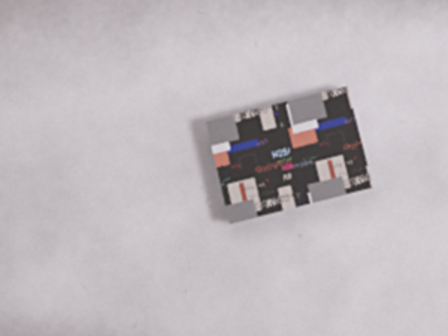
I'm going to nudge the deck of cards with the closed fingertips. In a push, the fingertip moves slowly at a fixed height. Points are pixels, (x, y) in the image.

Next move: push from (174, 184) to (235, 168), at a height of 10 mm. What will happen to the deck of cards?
It slides along with almost no turn.
